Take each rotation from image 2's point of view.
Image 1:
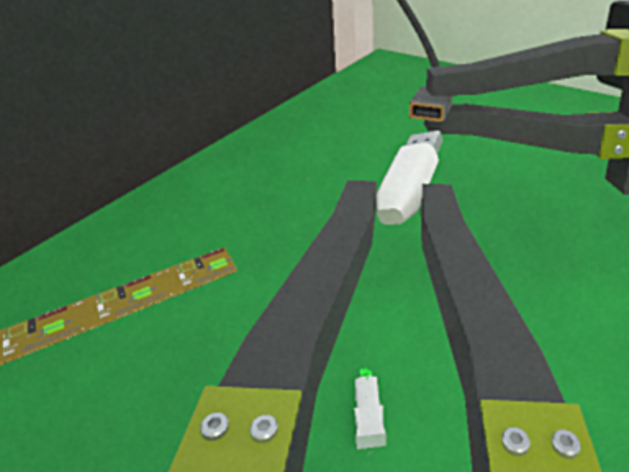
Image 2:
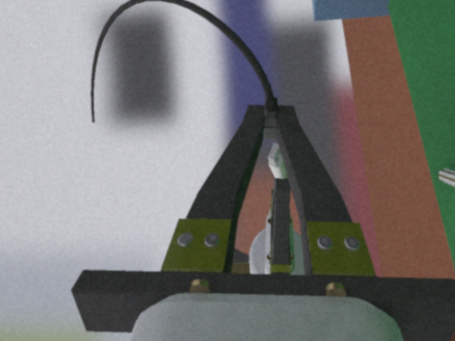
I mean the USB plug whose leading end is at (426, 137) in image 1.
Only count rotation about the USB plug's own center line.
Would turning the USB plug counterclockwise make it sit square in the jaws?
yes
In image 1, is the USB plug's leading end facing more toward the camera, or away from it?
away
